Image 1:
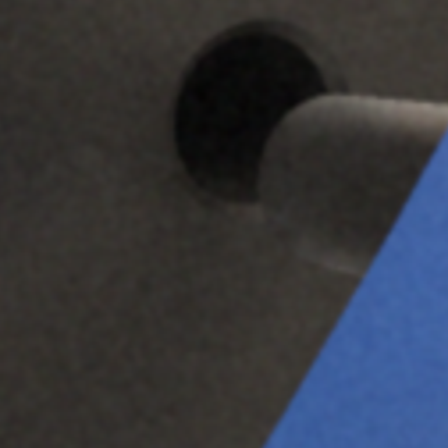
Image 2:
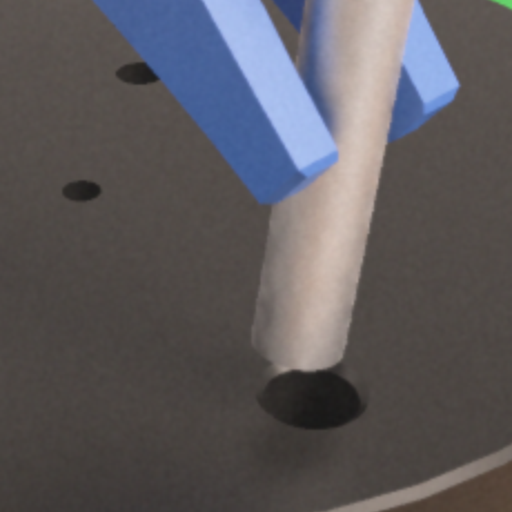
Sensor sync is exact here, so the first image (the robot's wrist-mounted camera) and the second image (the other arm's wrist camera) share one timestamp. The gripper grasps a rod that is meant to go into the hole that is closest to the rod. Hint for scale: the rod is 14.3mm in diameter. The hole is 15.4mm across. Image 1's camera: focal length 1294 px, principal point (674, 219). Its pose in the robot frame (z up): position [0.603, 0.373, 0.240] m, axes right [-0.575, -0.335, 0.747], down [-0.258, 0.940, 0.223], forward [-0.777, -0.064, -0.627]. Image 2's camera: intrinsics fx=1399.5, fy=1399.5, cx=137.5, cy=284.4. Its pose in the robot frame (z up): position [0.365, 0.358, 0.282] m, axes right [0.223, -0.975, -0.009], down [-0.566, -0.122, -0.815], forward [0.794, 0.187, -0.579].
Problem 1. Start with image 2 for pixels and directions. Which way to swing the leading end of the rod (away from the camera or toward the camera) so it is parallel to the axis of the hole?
away
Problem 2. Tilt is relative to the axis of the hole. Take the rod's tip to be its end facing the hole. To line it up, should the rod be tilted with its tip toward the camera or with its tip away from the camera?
Tilt it 6° with its tip away from the camera.
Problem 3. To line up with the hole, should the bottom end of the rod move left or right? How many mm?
right, 2.8 mm
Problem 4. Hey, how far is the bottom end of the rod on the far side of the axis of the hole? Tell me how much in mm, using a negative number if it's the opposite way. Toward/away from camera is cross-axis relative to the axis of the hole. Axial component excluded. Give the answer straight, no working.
-1.5
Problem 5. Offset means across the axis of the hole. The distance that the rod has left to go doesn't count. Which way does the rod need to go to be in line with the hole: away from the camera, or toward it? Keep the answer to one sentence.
It needs to go away from the camera.
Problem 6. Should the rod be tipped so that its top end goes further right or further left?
left
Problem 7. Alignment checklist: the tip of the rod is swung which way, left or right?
left
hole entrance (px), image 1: (264, 122)
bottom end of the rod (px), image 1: (337, 180)
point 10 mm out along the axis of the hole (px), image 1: (330, 143)
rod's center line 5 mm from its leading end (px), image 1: (369, 186)
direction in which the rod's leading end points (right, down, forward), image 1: [-0.70, -0.12, 0.70]
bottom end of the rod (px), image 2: (297, 344)
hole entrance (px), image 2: (311, 391)
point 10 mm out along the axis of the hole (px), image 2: (315, 341)
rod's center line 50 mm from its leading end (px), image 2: (353, 34)
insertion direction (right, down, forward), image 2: [0.01, 0.82, 0.58]
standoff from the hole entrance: 10.4 mm
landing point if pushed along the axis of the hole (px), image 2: (293, 396)
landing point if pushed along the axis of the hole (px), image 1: (269, 156)
